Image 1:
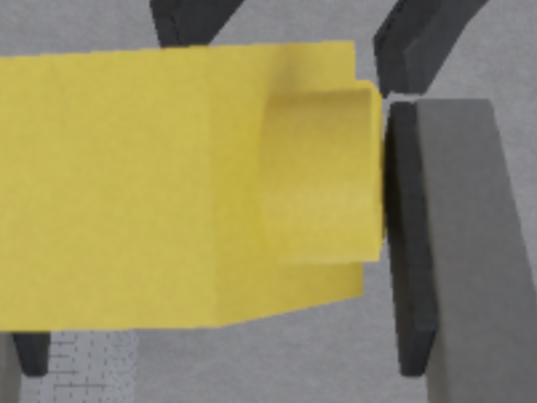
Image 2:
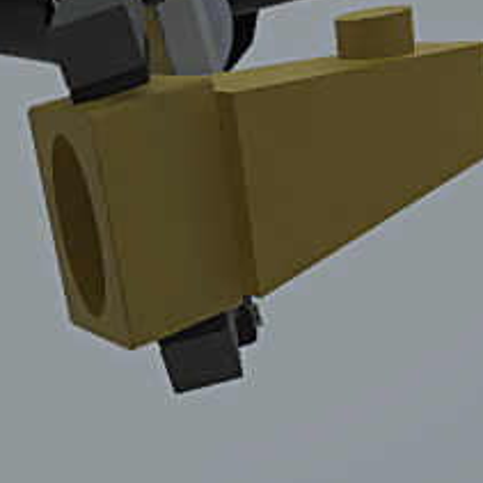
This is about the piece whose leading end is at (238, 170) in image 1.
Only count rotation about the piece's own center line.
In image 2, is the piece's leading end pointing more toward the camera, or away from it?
toward
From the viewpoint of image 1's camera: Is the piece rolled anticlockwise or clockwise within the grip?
anticlockwise
